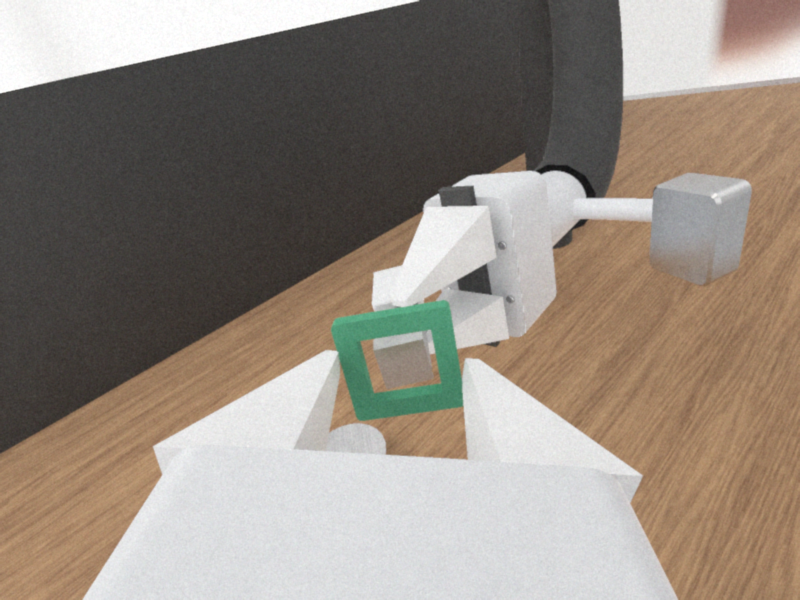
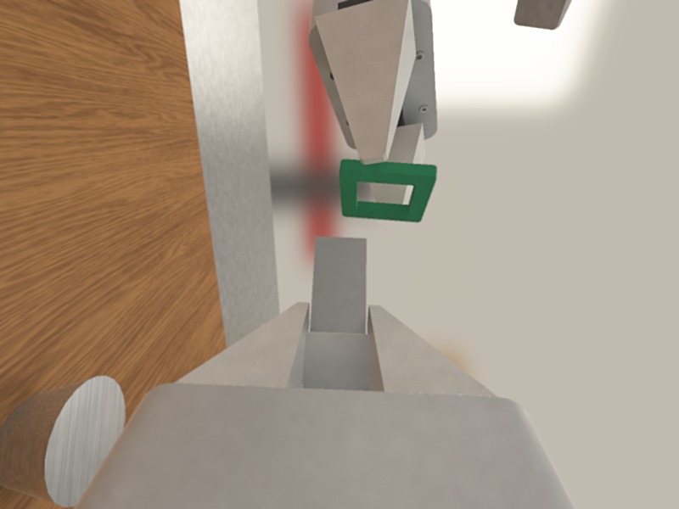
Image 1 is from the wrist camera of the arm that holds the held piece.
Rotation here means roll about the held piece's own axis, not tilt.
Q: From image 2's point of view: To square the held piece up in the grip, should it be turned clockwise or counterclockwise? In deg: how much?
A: 14° counterclockwise

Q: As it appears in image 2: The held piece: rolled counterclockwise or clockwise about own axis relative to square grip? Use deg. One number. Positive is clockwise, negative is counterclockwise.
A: +14

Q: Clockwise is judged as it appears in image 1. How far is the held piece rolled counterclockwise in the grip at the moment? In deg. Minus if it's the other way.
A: +14

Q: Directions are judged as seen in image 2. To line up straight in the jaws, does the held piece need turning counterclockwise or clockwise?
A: counterclockwise

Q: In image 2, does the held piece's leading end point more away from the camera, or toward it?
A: toward
